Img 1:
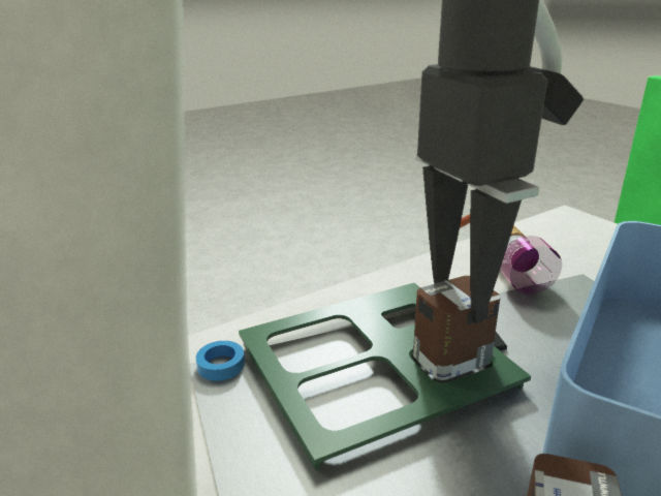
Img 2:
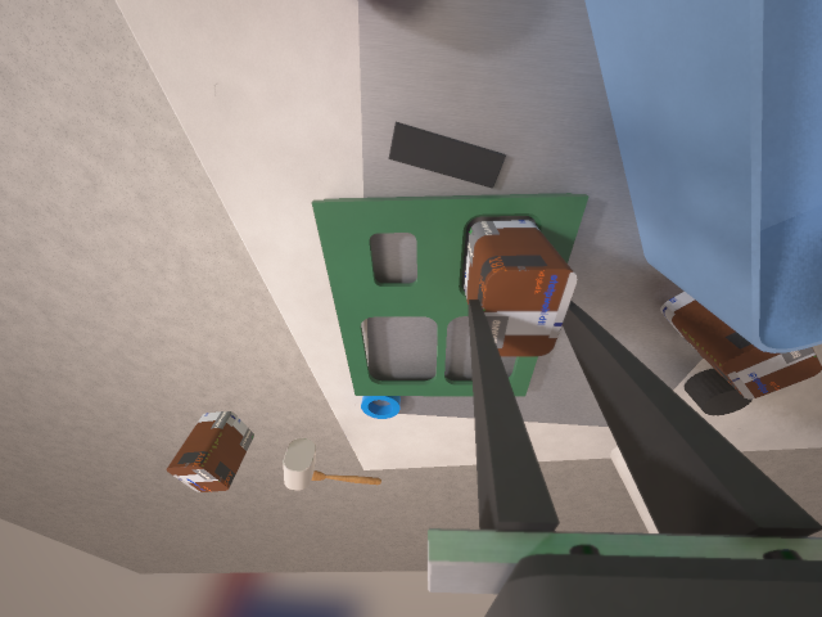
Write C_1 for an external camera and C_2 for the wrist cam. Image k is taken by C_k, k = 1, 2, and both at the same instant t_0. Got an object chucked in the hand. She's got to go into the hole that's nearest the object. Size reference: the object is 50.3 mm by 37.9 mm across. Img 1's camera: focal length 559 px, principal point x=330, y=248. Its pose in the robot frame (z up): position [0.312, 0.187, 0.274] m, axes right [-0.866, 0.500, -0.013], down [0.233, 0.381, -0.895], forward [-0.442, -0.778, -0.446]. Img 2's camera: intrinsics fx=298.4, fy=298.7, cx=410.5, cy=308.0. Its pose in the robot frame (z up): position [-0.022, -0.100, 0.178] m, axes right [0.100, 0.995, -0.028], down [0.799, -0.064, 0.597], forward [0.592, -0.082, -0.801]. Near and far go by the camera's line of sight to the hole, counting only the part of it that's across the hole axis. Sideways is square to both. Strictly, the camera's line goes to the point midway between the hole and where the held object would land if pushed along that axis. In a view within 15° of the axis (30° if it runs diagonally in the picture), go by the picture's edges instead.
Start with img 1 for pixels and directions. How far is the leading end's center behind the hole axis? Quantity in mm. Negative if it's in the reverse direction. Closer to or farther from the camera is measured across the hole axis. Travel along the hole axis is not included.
-0.7
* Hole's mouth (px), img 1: x=452, y=357
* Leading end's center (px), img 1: x=451, y=357
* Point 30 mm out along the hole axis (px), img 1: x=455, y=323
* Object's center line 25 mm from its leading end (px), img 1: x=454, y=329
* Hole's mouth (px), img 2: x=497, y=260
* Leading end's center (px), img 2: x=497, y=261
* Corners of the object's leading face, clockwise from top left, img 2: x=470, y=221, x=538, y=220, x=521, y=295, x=463, y=295
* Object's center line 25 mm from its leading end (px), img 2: x=507, y=282
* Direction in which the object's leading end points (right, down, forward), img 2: [0.03, -0.60, 0.80]
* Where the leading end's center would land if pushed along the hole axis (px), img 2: x=497, y=260
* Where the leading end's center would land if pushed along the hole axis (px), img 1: x=451, y=357
